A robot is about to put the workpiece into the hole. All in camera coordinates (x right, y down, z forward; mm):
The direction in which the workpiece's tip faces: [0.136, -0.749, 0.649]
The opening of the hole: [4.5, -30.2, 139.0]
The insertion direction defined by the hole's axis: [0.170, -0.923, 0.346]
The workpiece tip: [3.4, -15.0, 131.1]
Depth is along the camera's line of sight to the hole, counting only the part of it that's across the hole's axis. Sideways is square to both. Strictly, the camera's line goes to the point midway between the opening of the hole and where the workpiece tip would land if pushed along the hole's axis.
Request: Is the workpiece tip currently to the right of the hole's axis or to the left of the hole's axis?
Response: right
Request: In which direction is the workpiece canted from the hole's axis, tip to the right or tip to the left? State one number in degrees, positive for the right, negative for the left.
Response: 0
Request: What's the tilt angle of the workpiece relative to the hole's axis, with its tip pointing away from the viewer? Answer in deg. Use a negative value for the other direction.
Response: 20
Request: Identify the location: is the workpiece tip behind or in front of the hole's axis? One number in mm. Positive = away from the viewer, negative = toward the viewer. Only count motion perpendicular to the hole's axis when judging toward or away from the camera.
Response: -2
